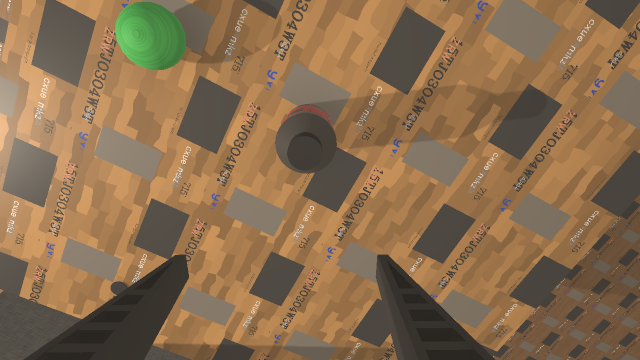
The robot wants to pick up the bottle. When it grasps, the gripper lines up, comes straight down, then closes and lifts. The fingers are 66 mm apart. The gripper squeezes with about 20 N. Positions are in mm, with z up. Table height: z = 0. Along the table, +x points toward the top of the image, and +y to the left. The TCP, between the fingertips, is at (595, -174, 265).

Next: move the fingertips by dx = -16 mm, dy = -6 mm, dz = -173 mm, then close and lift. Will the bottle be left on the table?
Yes.

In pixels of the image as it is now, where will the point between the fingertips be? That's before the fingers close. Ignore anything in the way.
(309, 167)

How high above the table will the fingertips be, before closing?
93 mm
